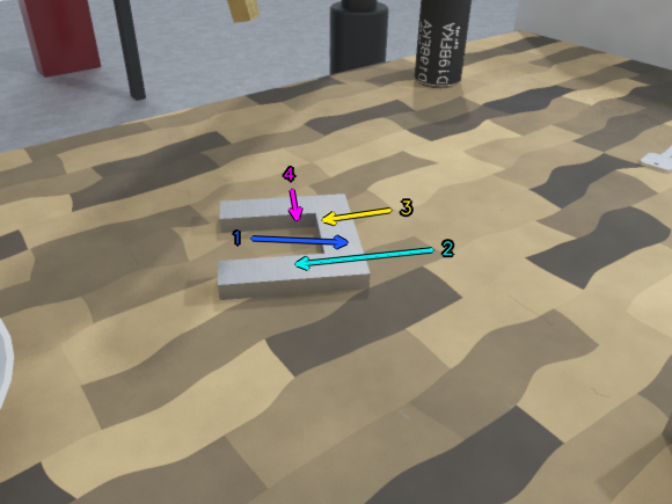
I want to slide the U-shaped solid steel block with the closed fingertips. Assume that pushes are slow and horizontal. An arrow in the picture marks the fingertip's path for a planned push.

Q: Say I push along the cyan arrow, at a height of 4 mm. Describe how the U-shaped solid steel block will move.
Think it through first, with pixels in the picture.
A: The push goes from (431, 250) to (297, 264).
In the picture, it goes mostly left.
The center of mass is at (299, 240).
The push's line passes below the center of mass.
Pushing left, below the center of mass, turns it clockwise.
Answer: It slides, and turns clockwise by about 35° (seen from above).
